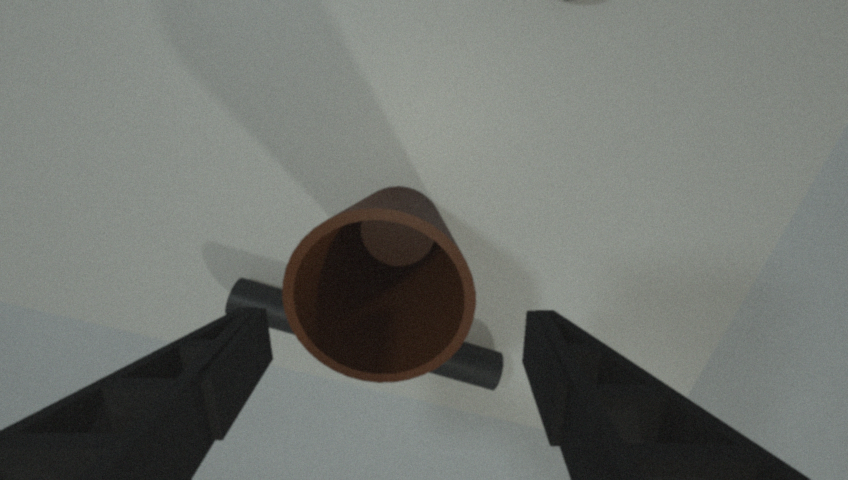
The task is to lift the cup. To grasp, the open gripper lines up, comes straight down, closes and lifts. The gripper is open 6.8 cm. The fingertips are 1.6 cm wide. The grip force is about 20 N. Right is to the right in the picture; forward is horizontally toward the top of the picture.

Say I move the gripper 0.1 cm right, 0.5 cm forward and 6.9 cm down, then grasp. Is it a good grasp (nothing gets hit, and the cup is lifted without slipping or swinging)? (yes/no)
no

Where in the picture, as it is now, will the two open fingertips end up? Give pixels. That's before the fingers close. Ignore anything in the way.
[331, 235] and [492, 235]

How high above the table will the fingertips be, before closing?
2.8 cm
